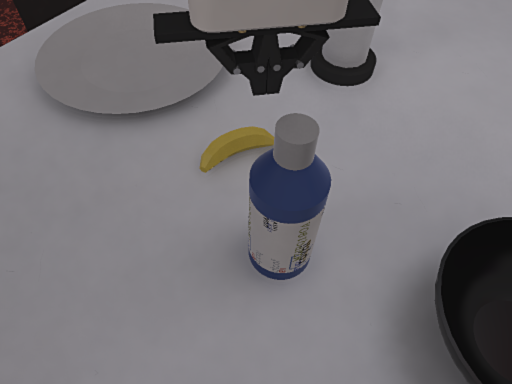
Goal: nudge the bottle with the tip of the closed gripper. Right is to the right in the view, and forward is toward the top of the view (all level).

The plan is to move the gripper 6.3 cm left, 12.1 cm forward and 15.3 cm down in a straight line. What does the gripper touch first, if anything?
Nothing
